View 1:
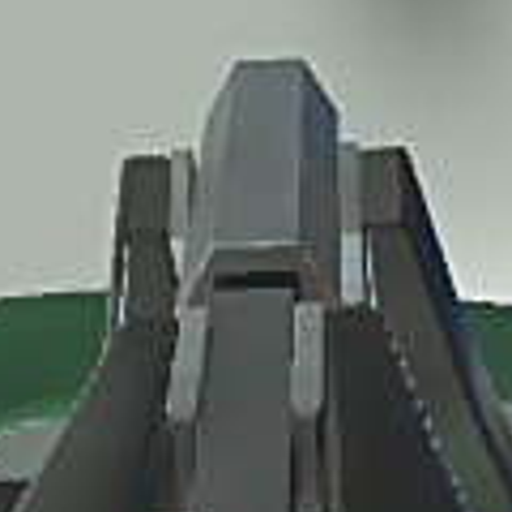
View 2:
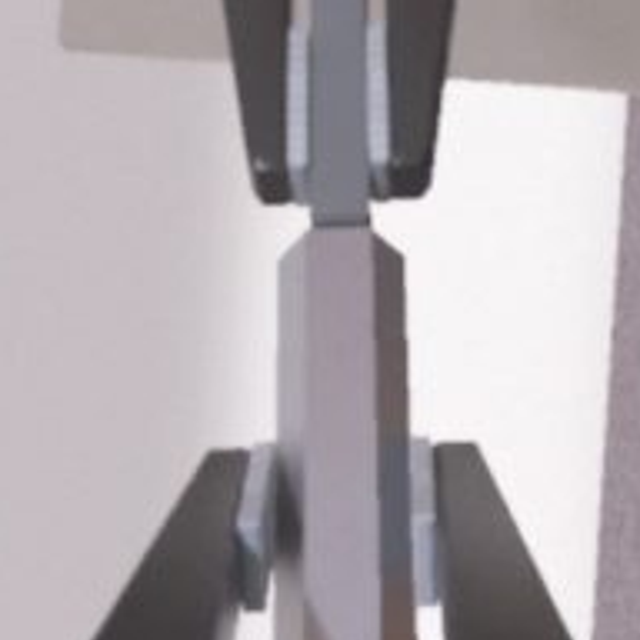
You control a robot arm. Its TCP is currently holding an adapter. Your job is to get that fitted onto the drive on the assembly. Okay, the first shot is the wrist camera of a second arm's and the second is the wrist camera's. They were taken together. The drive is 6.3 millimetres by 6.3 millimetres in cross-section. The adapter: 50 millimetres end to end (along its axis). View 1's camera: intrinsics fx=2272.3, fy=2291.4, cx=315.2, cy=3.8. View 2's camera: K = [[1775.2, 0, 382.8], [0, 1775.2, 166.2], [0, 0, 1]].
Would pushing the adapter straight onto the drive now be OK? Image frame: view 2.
Yes. It's lined up and straight, so slide it straight on.
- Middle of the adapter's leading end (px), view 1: (258, 312)
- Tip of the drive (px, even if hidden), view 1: (257, 324)
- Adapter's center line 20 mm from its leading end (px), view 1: (264, 221)
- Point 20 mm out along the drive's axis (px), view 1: (263, 231)
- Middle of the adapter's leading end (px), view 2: (341, 255)
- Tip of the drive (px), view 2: (341, 235)
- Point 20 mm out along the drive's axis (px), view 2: (343, 411)
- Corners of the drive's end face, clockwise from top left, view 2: (313, 222), (366, 220), (368, 247), (317, 249)
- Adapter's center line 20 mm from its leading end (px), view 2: (343, 433)
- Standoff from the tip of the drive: 2 mm
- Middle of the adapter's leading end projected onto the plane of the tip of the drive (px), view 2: (341, 235)
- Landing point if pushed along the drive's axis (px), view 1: (257, 324)
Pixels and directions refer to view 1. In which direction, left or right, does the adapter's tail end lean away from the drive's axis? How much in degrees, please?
0°
